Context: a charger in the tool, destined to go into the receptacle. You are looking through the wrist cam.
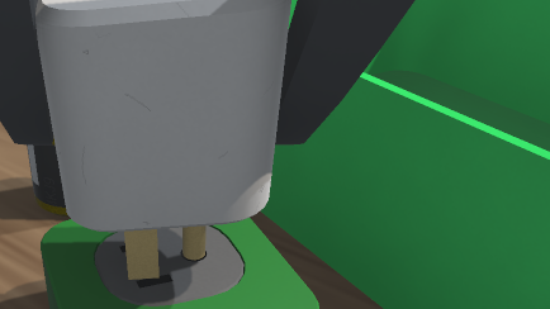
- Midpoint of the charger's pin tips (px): (166, 256)
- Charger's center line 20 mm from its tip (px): (164, 175)

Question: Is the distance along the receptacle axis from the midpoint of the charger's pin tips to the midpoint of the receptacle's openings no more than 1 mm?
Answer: Yes
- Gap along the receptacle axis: 1 mm
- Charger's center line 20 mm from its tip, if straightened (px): (168, 172)
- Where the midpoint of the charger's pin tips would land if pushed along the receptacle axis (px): (166, 259)

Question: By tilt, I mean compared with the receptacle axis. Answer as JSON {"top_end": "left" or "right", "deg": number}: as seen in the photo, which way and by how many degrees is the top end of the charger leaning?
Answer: {"top_end": "left", "deg": 2}

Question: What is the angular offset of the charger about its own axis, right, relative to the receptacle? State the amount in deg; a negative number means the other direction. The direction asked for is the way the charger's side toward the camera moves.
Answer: -15

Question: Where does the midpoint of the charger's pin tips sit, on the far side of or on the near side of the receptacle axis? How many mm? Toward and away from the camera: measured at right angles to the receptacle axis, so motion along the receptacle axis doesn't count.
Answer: 0 mm

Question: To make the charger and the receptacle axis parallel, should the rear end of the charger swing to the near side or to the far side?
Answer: Far side

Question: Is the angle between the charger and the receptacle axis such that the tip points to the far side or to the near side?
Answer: Far side
